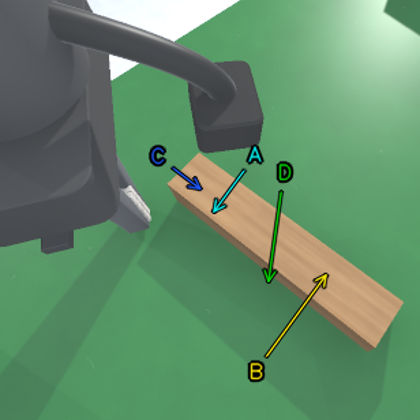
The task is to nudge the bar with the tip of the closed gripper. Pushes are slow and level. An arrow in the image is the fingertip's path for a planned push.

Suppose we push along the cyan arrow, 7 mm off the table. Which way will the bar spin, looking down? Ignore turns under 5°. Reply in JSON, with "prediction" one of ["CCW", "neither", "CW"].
{"prediction": "CCW"}
